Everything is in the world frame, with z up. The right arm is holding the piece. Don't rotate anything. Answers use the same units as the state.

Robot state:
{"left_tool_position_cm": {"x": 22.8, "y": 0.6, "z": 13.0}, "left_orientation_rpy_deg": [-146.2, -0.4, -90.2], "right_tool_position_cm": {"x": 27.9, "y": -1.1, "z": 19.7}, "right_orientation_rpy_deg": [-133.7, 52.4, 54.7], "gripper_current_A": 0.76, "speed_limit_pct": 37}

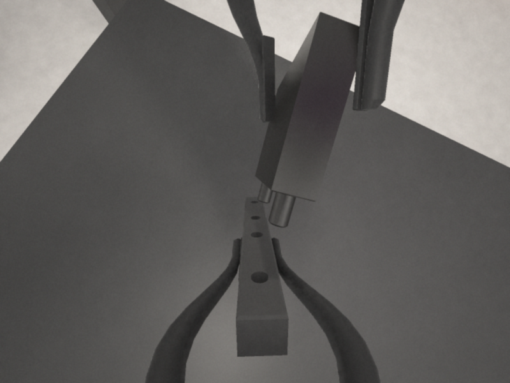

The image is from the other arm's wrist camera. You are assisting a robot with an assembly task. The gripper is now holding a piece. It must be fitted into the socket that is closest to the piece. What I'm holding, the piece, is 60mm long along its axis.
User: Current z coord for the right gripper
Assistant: 19.7 cm
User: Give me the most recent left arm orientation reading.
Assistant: [-146.2, -0.4, -90.2]
